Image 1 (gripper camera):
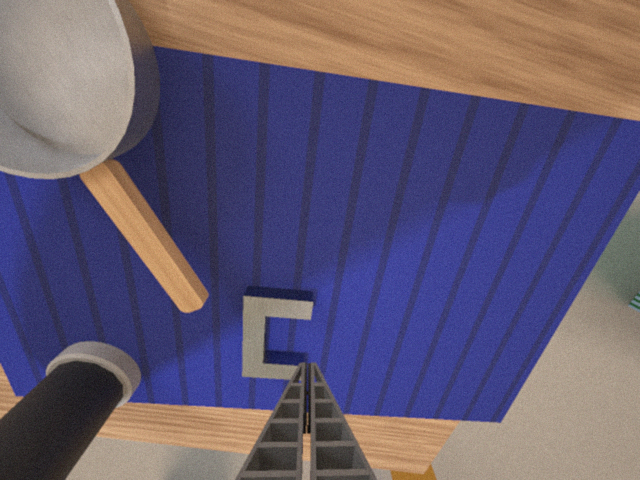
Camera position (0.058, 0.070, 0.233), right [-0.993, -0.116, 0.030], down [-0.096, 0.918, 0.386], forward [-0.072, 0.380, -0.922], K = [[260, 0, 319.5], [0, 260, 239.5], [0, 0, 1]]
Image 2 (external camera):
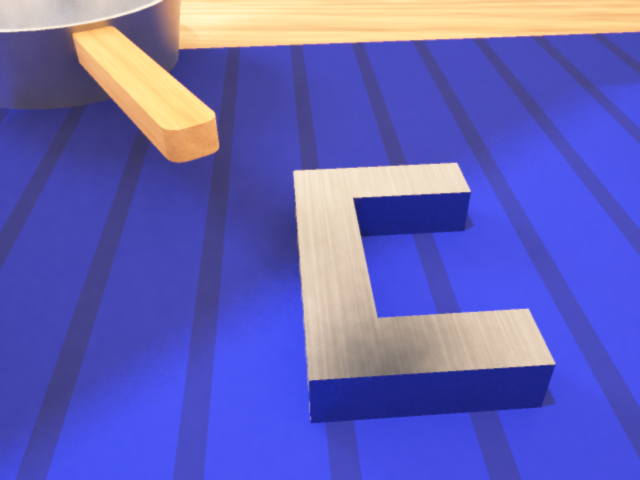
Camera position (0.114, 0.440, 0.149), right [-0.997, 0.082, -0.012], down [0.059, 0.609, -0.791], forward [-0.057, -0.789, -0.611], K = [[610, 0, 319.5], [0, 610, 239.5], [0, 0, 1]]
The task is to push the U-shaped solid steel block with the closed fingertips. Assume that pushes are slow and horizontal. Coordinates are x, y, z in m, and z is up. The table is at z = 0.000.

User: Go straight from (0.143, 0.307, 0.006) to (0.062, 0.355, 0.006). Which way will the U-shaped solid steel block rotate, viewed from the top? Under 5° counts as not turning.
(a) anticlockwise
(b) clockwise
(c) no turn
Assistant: a
